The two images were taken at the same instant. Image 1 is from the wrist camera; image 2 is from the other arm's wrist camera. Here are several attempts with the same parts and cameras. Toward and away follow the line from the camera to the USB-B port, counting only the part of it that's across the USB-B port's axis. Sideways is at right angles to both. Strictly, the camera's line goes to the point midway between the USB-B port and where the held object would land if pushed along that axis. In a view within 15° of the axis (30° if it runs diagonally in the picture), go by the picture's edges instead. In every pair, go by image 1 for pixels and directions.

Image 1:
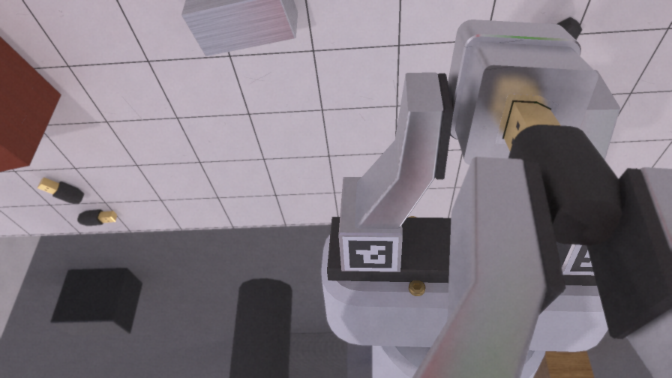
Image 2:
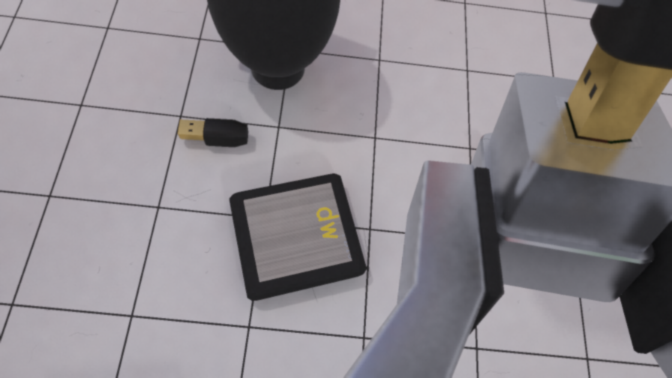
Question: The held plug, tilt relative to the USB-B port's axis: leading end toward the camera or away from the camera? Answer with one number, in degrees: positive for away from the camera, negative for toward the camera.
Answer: 0.0
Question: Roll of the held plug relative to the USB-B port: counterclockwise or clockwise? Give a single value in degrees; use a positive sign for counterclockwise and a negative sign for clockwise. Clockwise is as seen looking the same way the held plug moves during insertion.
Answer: 0.0
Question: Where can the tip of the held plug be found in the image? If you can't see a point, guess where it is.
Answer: x=527, y=121
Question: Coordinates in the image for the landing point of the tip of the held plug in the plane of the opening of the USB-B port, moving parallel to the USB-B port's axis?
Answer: x=527, y=121

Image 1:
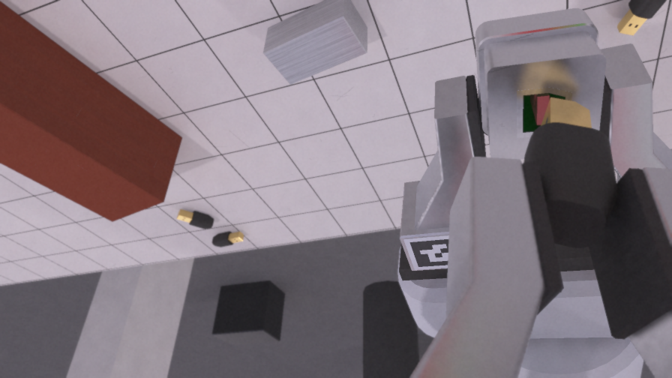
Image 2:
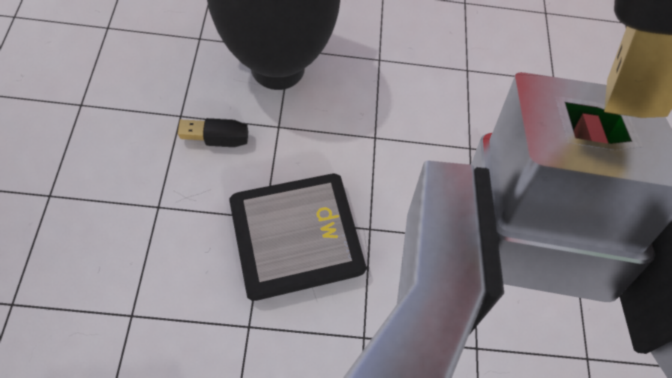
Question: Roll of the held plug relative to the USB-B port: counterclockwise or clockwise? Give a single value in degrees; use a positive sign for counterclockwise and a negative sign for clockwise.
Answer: -14.4
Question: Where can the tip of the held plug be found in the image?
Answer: x=564, y=118
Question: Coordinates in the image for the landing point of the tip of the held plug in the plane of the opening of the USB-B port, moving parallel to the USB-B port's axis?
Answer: x=560, y=108

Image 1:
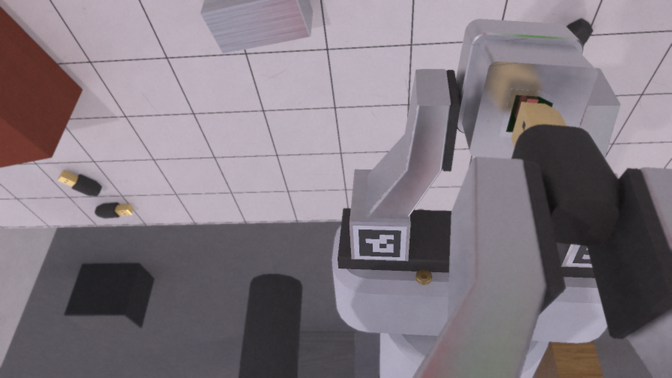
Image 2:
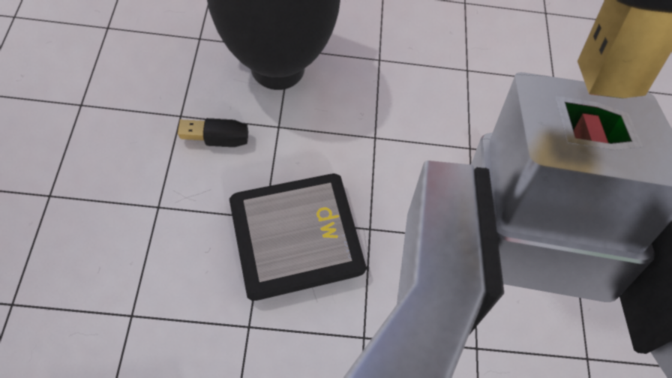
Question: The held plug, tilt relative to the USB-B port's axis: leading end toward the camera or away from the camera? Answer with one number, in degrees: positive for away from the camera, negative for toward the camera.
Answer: 1.1
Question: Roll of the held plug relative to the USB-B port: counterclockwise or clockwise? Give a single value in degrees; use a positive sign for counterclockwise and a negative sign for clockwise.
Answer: 0.0
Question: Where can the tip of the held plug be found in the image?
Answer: x=534, y=121
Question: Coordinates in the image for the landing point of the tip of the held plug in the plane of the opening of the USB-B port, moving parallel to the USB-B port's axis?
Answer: x=527, y=108

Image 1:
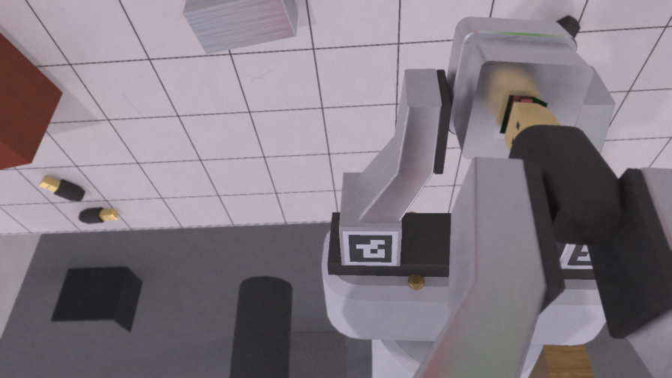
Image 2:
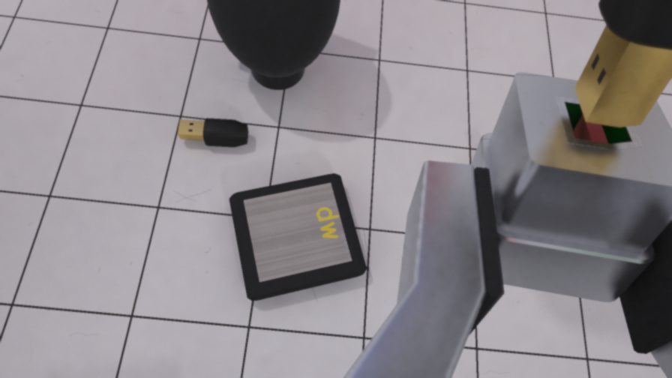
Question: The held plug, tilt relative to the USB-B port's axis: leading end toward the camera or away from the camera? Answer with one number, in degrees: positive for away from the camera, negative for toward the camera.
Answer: 0.1
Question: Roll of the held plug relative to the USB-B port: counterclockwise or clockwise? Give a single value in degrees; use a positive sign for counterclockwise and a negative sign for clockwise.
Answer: 0.0
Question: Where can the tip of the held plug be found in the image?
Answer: x=527, y=121
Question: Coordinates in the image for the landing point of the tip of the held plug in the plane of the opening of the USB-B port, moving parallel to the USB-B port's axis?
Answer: x=524, y=115

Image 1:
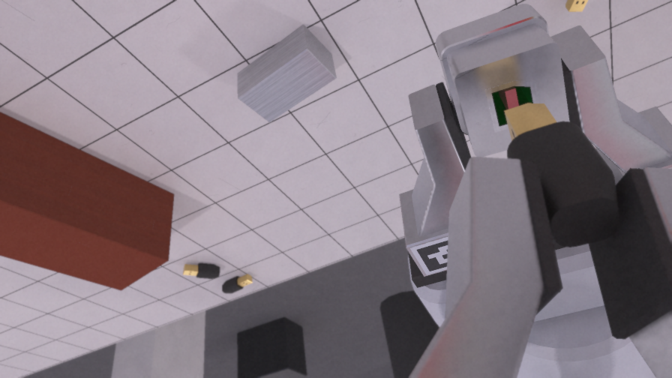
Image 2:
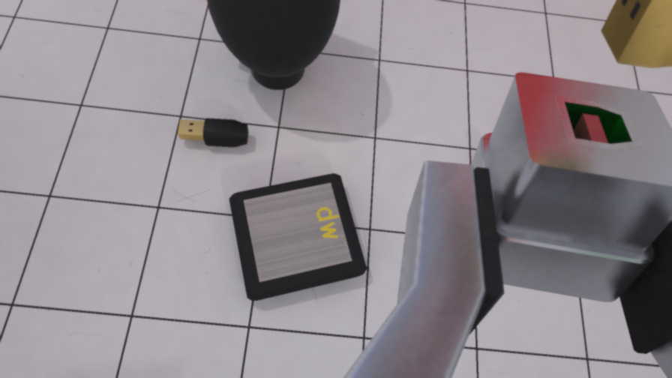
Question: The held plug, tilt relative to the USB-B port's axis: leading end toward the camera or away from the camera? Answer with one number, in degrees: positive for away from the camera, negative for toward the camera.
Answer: 0.0
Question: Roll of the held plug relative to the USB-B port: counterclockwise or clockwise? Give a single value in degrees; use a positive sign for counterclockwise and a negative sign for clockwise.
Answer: 1.3
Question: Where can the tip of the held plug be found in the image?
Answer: x=527, y=121
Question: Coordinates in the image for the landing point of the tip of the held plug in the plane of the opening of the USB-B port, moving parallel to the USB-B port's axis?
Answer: x=514, y=98

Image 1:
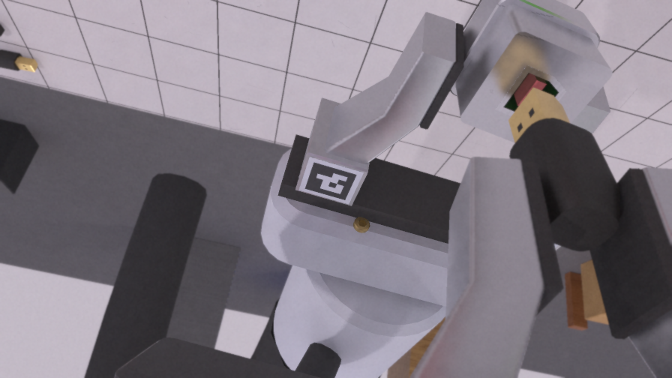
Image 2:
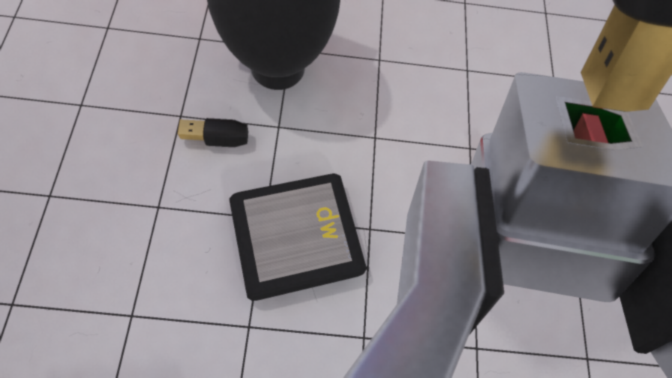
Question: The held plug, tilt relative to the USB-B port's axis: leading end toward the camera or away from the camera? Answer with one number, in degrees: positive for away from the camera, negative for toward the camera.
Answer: 0.0
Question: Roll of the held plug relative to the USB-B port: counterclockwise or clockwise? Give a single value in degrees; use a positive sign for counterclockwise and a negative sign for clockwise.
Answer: 0.0
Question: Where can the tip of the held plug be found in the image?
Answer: x=536, y=110
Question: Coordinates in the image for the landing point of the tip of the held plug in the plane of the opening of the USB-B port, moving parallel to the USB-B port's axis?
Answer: x=531, y=96
